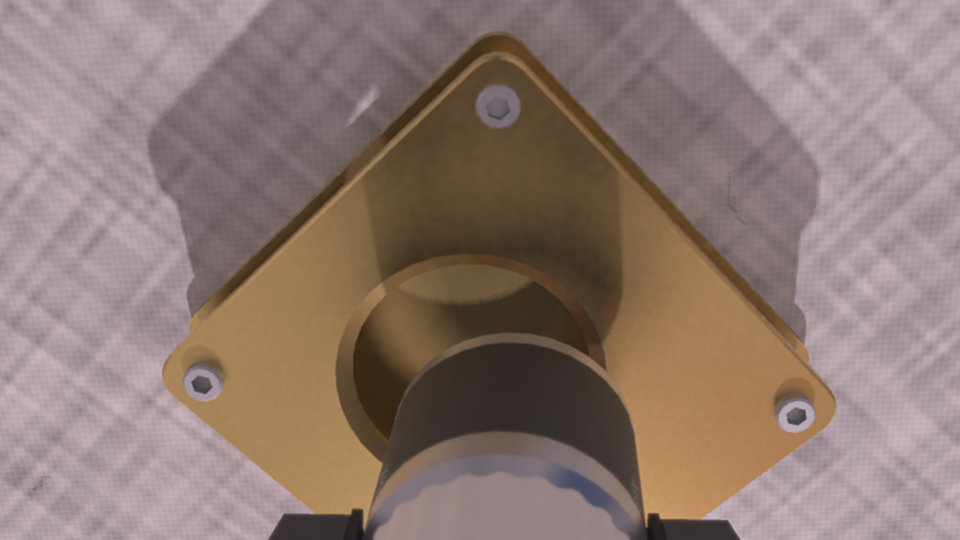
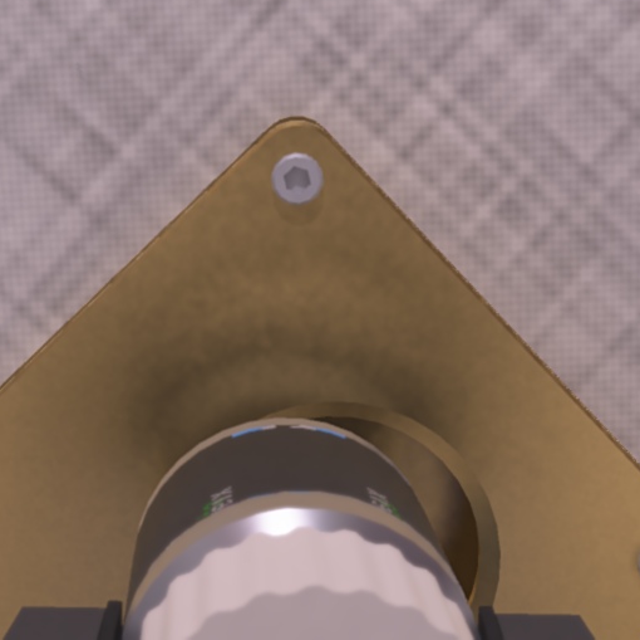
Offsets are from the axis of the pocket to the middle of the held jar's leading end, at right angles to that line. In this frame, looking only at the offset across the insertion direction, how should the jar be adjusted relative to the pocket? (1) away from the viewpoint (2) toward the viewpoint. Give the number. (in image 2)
1
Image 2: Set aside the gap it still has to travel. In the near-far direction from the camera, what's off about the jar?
It's too near the camera.
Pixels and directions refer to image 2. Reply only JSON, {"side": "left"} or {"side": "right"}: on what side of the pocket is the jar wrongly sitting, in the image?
{"side": "left"}
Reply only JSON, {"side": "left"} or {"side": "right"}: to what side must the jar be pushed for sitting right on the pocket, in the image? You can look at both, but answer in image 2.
{"side": "right"}
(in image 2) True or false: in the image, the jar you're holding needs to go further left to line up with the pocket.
False
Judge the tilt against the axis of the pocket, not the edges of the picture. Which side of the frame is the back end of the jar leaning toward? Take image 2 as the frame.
Right
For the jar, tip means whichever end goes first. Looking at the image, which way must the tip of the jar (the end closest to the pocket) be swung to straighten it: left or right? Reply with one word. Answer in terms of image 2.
right
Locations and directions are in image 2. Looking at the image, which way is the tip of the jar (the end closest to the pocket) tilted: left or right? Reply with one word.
left
